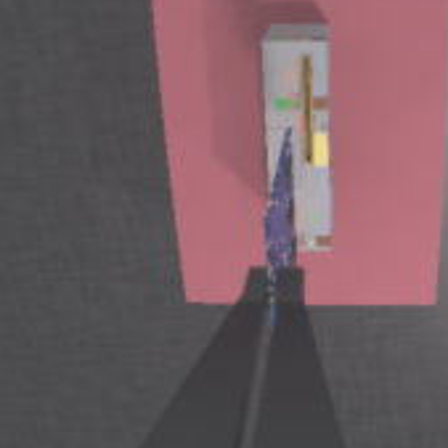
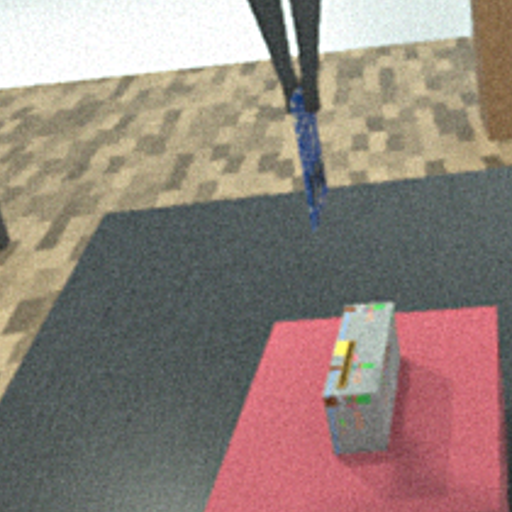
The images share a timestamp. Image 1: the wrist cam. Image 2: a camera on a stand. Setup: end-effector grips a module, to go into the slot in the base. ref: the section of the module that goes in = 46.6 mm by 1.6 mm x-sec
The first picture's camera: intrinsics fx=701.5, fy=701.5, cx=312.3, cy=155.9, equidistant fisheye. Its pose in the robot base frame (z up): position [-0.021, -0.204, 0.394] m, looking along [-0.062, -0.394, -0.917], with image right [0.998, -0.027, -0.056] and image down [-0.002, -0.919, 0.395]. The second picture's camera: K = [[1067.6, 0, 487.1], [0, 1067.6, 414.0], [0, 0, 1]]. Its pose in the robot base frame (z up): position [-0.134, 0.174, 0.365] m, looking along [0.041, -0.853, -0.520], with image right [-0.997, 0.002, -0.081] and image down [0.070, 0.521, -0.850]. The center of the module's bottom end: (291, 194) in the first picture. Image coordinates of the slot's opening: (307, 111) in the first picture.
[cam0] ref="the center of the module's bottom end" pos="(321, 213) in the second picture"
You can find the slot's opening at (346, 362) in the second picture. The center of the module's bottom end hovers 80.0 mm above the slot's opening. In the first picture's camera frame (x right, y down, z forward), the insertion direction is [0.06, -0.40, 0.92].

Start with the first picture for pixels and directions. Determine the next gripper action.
It's lined up and straight, so guide it straight in.
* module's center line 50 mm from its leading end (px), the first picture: (276, 279)
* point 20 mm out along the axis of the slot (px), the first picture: (304, 128)
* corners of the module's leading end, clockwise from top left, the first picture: (286, 128), (291, 128), (297, 254), (292, 254)
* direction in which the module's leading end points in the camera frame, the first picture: [0.06, -0.40, 0.92]
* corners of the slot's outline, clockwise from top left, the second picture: (349, 340), (354, 340), (343, 385), (339, 385)
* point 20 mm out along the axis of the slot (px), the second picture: (340, 327)
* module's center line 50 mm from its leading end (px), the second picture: (303, 107)
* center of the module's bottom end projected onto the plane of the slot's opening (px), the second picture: (346, 362)
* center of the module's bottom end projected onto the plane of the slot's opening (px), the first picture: (307, 111)
